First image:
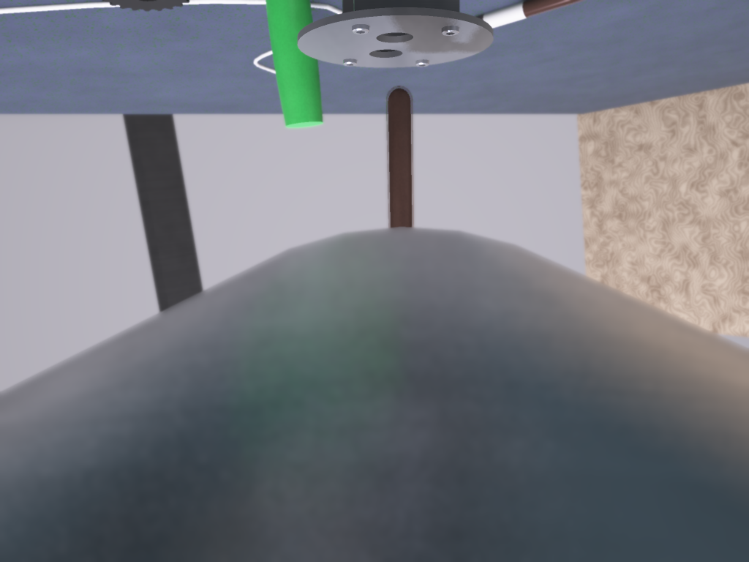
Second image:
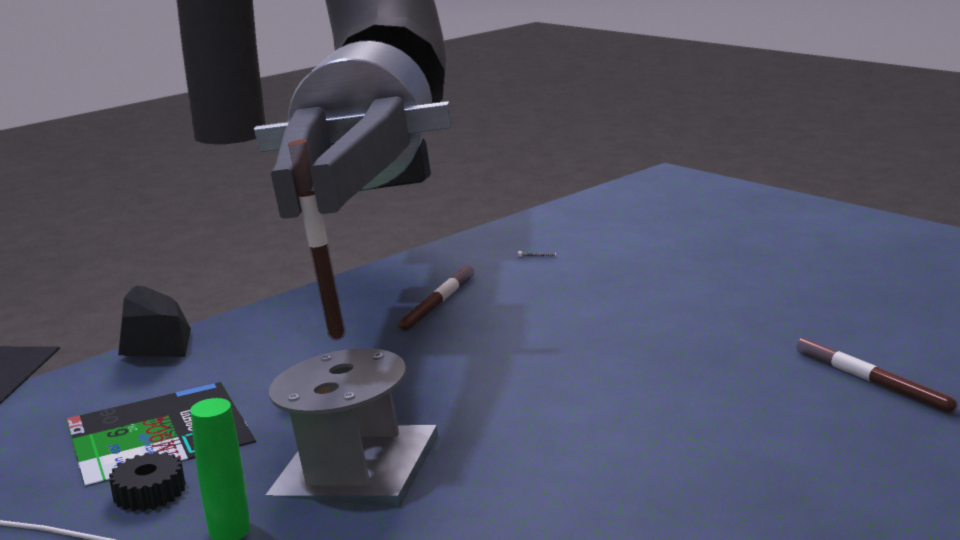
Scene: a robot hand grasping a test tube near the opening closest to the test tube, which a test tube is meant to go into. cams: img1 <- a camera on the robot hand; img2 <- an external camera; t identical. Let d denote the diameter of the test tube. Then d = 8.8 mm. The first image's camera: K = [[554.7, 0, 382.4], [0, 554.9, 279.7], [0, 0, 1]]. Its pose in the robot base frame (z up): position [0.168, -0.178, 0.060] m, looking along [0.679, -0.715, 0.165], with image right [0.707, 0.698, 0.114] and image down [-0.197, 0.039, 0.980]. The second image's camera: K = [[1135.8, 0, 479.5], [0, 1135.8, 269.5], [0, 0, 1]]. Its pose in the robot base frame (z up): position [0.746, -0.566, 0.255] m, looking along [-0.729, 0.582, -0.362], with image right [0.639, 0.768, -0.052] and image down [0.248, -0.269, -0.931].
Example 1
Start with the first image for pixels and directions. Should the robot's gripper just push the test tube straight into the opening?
Yes. It's lined up and straight, so guide it straight in.
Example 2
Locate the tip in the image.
[399, 86]
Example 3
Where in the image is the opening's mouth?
[394, 37]
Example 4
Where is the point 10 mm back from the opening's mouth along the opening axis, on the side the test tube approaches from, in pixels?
[395, 69]
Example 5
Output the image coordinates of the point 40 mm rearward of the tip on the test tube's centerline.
[400, 208]
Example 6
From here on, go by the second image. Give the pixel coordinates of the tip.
[338, 339]
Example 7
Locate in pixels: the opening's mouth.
[341, 368]
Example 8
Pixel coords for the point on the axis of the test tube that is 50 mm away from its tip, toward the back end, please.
[318, 243]
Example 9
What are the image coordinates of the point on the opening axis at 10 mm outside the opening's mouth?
[337, 350]
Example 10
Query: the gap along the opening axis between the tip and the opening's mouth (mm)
15.2 mm
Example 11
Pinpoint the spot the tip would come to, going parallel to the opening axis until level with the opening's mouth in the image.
[343, 367]
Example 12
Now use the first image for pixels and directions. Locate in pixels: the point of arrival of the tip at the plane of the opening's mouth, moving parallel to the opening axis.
[398, 37]
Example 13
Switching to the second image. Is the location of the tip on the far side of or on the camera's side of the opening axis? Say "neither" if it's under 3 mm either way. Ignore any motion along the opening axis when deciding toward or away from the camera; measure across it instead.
neither
